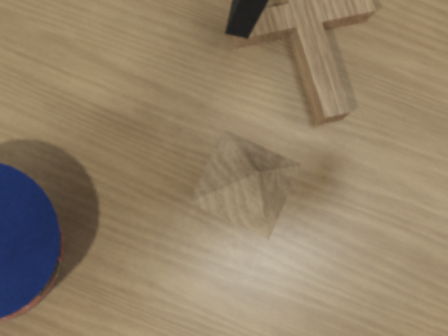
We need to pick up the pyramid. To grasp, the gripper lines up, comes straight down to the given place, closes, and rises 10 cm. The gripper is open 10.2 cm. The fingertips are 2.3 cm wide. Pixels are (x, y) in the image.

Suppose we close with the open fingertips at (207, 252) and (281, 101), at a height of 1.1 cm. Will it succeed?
No
